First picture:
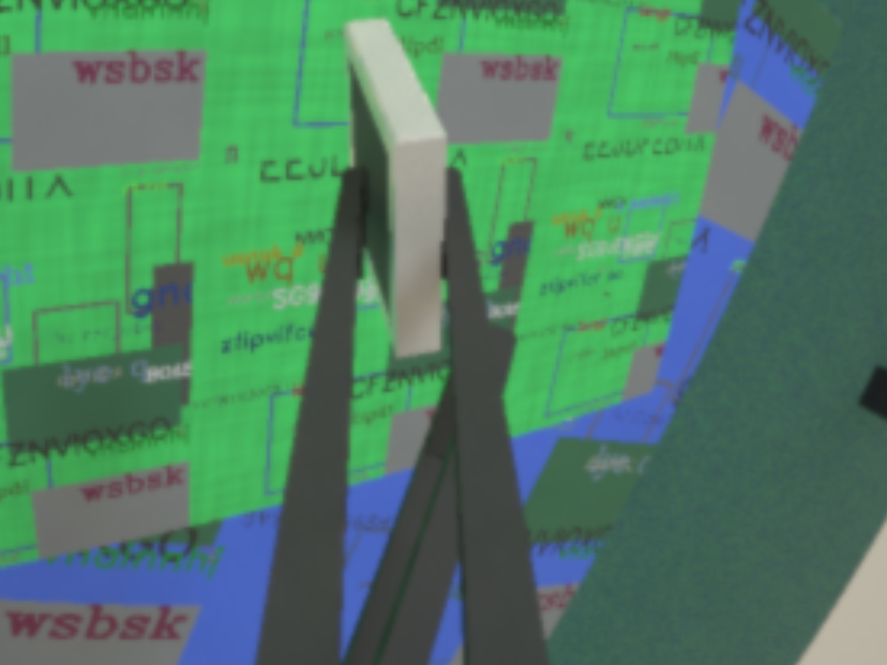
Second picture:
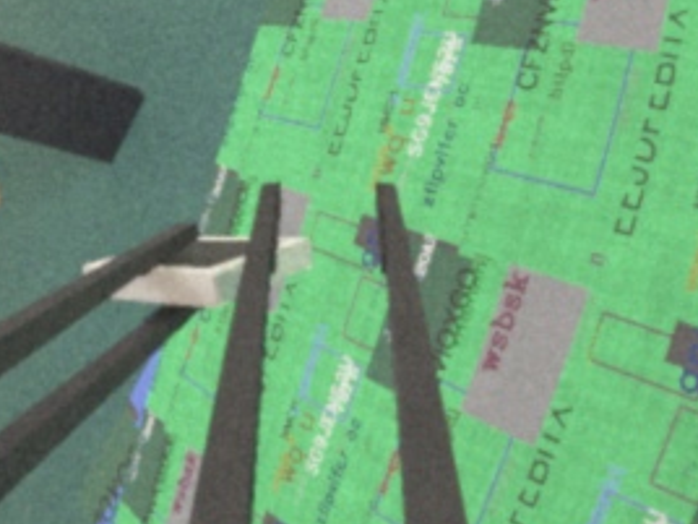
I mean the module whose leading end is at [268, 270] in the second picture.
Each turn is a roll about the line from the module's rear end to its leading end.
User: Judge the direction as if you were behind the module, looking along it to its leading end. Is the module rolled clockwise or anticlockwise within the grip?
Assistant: anticlockwise
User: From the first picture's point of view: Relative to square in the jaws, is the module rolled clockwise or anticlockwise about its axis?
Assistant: anticlockwise
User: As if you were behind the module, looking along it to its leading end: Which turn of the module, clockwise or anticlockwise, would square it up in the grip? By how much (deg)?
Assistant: clockwise, 13°
